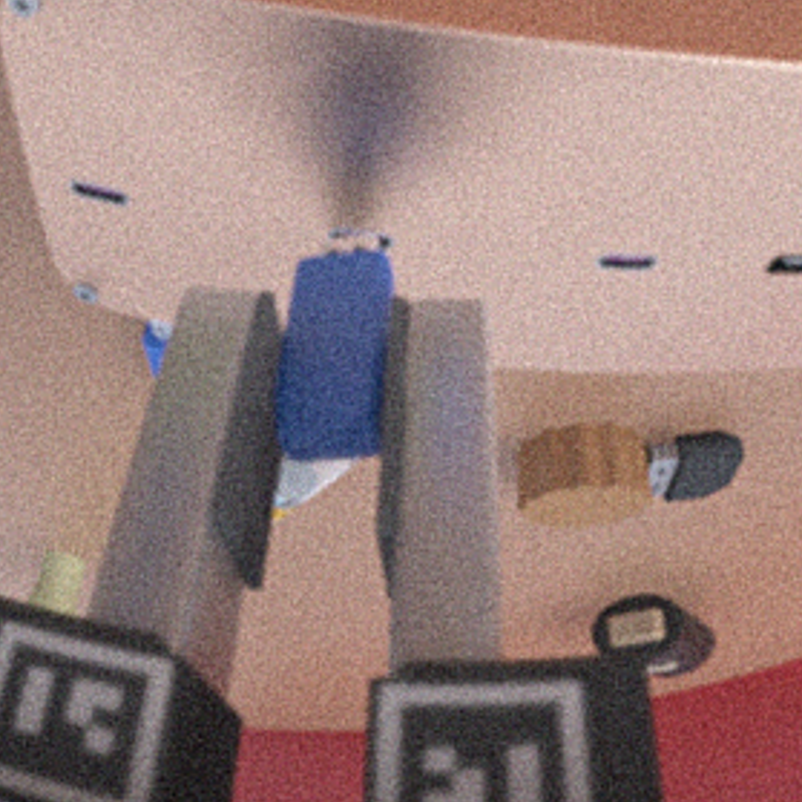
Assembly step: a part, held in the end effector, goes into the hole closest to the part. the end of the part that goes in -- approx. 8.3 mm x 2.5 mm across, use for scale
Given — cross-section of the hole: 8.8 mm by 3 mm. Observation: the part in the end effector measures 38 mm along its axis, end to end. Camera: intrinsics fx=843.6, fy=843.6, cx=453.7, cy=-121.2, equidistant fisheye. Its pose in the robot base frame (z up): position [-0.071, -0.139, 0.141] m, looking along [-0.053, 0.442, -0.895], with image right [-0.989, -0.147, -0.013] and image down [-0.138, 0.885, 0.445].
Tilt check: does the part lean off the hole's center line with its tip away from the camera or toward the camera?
Away

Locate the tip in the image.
[349, 242]

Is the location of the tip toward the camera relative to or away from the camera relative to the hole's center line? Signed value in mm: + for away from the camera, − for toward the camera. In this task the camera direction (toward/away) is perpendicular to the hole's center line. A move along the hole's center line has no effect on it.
-1.5

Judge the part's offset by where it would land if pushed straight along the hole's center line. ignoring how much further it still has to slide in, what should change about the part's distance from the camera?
make it farther

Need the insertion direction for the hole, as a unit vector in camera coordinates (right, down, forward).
[0.01, -0.45, 0.90]

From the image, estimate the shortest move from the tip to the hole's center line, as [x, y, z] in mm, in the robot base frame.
[-1.7, 1.5, 0.0]

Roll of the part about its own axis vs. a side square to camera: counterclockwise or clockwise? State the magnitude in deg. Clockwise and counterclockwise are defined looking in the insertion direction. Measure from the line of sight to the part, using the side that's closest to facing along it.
17.1 deg counterclockwise

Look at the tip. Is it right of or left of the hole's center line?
Left

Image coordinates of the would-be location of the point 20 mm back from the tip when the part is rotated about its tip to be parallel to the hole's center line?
[333, 358]

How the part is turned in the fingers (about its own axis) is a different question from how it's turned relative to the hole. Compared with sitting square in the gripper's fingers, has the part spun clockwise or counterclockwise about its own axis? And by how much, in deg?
9.2 deg counterclockwise

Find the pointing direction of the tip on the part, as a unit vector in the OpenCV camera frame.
[-0.05, -0.21, 0.98]

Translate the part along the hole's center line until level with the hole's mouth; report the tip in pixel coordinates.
[350, 231]

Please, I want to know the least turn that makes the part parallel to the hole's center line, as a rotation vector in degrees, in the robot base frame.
[-15, 1, 0]

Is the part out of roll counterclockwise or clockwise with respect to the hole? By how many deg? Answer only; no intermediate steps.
17.4 deg counterclockwise

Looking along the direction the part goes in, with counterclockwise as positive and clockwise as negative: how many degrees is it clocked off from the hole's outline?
17.4°

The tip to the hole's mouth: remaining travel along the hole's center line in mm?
2.0 mm

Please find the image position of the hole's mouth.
[361, 239]

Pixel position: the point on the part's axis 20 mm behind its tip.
[339, 334]

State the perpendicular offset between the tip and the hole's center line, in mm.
2.3
